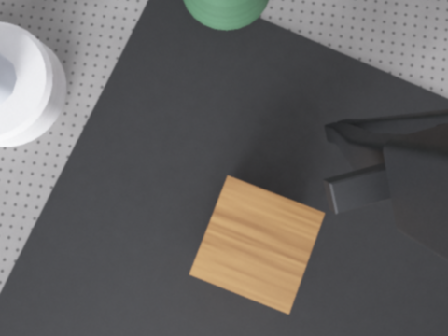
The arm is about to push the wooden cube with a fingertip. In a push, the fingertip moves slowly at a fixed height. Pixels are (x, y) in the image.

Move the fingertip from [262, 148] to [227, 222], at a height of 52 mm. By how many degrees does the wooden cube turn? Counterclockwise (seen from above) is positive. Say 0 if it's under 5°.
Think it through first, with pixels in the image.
In the image, it goes mostly down.
The center of mass is at [254, 236]. Projected to the push's height, it's at [256, 241].
The push's line passes left of the center of mass.
Pushing down, left of the center of mass, turns it counterclockwise.
Answer: 36
